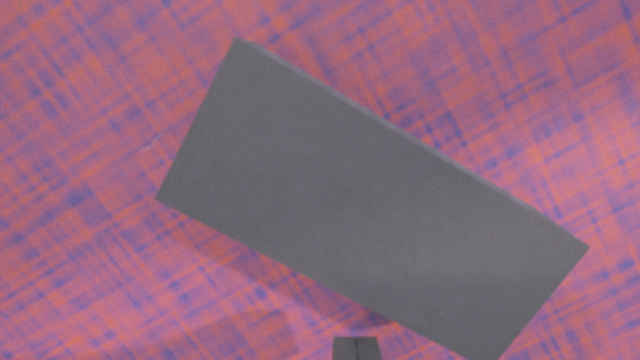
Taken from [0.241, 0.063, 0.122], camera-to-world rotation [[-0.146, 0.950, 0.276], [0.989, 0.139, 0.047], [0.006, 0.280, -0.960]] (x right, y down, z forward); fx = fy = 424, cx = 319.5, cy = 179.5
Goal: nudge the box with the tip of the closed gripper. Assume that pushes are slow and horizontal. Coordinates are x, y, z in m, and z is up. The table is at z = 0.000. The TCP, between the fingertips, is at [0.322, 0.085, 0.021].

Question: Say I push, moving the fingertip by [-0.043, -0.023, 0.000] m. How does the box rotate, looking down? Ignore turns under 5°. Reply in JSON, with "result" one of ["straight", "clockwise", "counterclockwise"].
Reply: {"result": "clockwise"}
